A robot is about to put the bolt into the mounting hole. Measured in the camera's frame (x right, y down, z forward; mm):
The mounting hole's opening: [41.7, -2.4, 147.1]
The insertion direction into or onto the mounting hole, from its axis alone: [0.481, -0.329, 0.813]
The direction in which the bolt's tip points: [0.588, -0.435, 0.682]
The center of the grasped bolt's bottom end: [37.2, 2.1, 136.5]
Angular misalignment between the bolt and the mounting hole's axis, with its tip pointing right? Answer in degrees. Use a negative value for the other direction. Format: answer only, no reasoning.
8
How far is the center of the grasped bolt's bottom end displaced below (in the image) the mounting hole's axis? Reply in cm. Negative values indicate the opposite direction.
0.02
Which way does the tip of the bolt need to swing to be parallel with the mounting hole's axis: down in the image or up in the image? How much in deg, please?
8° down
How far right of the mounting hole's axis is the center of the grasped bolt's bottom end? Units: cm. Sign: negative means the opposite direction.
0.16
